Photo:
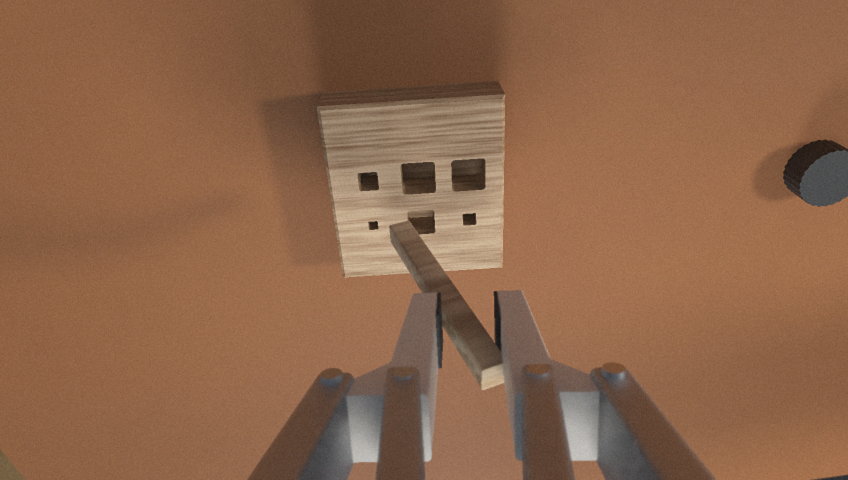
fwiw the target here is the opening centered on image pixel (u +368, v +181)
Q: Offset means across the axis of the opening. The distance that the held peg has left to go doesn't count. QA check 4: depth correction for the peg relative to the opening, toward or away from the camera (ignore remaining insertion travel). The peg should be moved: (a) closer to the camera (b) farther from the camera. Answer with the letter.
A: a
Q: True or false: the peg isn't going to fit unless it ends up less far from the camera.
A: True
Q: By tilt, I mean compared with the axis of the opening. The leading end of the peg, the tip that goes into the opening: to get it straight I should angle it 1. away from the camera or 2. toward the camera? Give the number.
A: 1
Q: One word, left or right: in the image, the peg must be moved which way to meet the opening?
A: left
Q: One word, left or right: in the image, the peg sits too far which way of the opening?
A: right
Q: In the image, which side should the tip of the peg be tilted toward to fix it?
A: Right
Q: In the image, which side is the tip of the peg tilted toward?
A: Left
